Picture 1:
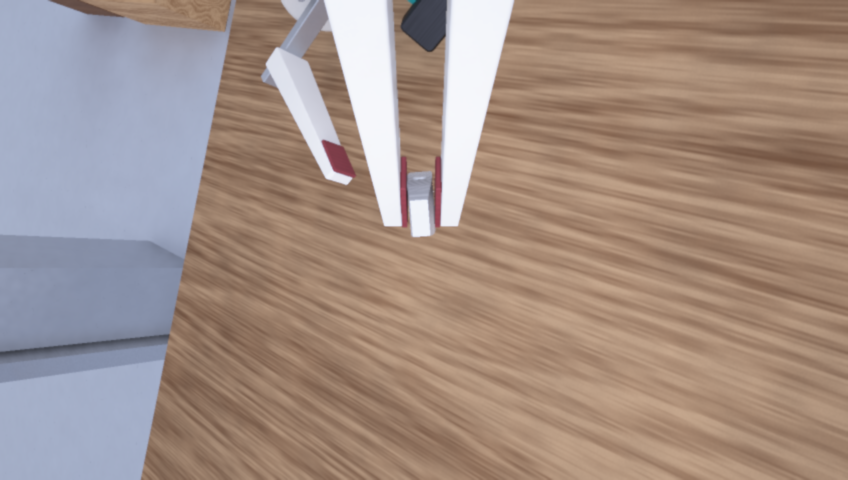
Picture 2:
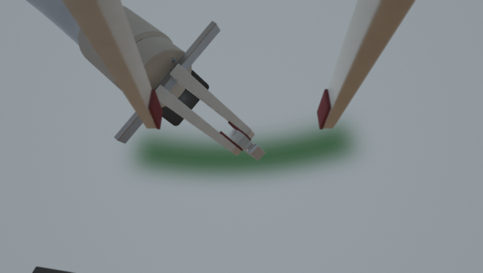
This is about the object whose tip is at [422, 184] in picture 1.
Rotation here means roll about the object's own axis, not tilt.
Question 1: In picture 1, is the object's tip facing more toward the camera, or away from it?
Away

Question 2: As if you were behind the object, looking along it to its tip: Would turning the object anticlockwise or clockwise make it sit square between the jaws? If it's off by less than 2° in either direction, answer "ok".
Clockwise

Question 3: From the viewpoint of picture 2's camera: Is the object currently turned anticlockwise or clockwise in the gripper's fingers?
Clockwise
